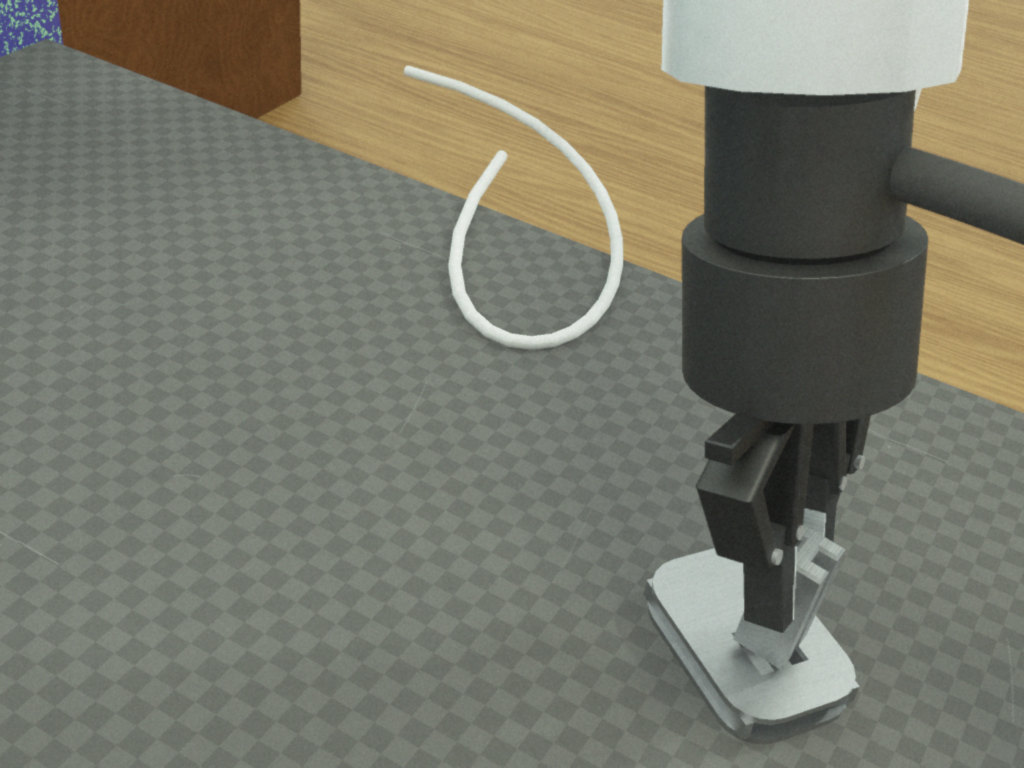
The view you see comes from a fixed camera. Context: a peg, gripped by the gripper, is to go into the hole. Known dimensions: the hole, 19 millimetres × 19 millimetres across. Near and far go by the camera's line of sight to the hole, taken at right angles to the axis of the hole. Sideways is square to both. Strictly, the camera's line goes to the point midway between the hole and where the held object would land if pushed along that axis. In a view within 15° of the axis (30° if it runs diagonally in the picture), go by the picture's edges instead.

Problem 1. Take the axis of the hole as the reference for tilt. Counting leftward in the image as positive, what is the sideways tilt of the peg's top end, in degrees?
-3°
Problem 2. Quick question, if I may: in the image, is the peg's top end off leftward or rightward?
It is off 3° rightward.
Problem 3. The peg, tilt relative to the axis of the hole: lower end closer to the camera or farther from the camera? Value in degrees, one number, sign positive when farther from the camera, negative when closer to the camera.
+4
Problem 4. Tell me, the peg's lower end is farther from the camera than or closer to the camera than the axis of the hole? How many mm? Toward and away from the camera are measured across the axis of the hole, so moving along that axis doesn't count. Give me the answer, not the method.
farther, 0.4 mm
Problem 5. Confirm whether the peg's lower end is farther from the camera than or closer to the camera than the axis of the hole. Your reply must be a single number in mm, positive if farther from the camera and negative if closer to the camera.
+0.4
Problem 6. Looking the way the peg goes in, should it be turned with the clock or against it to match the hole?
With it
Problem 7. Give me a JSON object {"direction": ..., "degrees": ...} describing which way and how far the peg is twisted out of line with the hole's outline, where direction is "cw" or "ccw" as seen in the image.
{"direction": "ccw", "degrees": 30}
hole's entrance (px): [769, 646]
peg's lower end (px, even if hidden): [769, 639]
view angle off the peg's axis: 40°
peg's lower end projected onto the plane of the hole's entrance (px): [767, 644]
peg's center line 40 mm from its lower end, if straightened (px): [795, 555]
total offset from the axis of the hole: 1.1 mm
